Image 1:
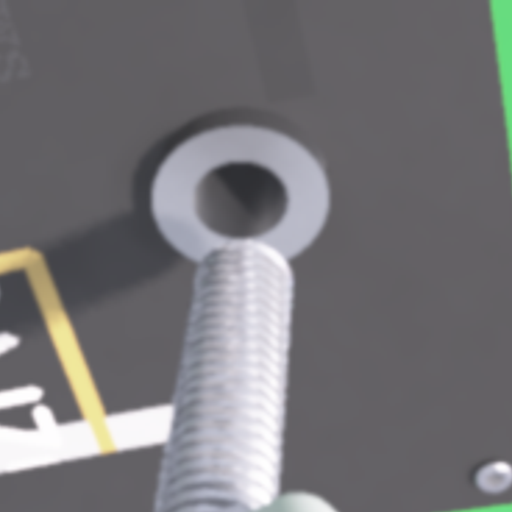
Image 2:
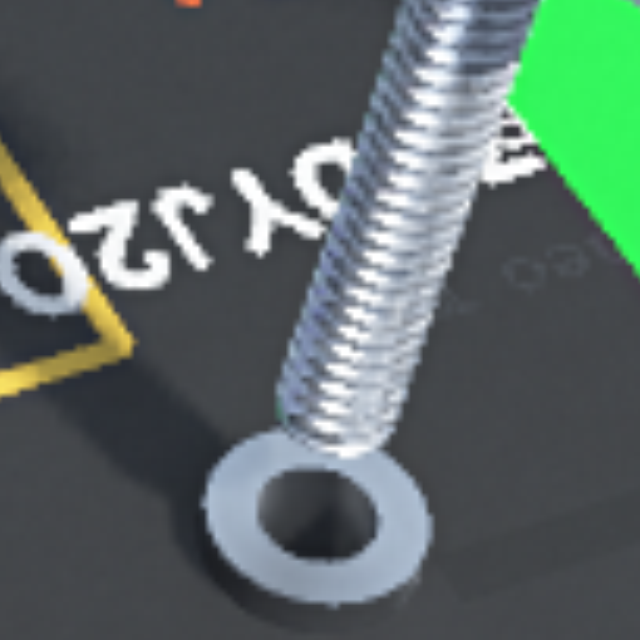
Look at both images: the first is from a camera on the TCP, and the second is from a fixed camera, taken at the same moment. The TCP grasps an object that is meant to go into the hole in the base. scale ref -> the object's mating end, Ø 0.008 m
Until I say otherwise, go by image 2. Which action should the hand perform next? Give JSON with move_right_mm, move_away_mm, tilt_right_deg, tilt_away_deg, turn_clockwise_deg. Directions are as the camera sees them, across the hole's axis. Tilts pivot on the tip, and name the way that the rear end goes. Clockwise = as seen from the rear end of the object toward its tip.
{"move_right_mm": 0.7, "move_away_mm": 0.6, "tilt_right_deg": -3, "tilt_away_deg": -6, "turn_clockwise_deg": 0}
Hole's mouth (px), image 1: (240, 200)
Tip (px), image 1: (243, 279)
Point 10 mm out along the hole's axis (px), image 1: (241, 267)
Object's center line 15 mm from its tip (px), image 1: (231, 383)
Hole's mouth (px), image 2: (317, 514)
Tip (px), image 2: (331, 417)
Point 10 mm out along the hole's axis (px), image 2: (343, 417)
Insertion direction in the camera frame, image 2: [-0.08, 0.68, 0.73]
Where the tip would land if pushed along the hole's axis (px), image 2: (304, 518)
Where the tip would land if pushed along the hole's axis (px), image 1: (242, 209)

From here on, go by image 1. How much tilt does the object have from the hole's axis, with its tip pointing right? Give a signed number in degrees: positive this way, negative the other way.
4

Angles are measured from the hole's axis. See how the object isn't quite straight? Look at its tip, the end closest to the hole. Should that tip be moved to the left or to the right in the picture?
Left
